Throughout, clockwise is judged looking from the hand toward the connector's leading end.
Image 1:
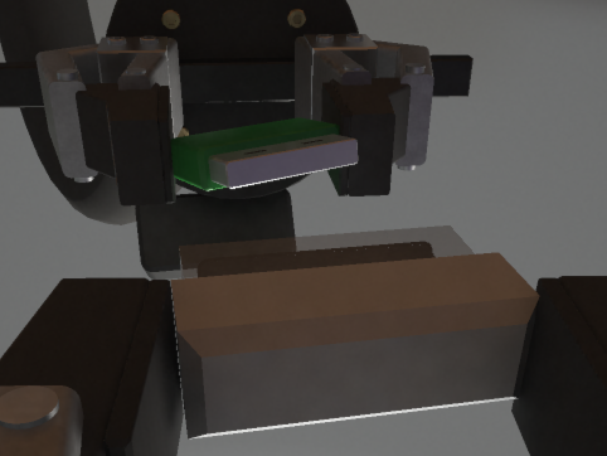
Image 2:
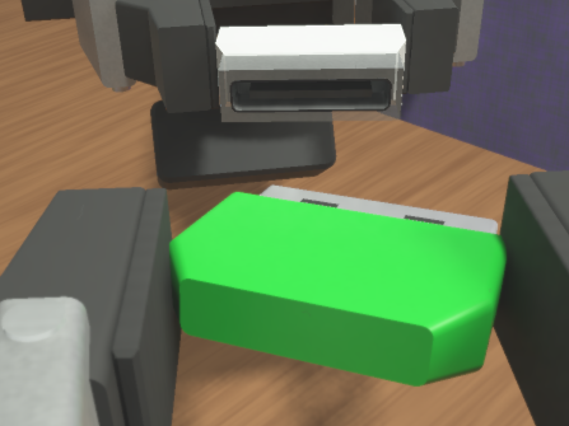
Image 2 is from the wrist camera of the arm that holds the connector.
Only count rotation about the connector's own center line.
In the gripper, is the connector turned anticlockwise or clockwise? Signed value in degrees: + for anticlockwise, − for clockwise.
-4
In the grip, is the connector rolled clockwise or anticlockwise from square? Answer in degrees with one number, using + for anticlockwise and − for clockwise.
-4
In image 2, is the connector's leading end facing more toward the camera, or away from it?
away
